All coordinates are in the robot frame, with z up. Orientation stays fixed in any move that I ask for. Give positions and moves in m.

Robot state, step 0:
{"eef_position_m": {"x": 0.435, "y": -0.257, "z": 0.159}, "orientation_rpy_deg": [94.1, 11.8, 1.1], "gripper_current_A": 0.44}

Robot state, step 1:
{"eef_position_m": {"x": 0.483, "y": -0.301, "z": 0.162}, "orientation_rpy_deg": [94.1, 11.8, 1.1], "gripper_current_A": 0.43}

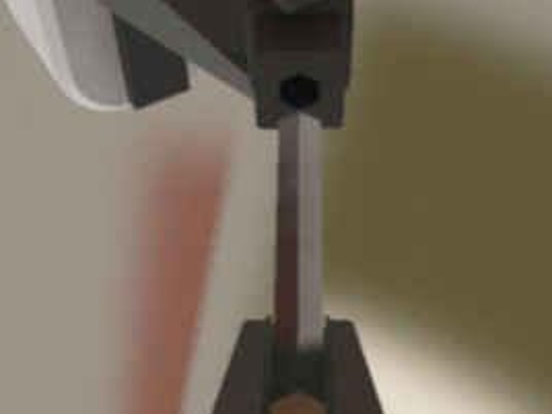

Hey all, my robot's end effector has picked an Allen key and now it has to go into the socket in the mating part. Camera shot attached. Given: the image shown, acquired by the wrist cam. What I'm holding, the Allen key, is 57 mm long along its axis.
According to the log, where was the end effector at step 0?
{"x": 0.435, "y": -0.257, "z": 0.159}
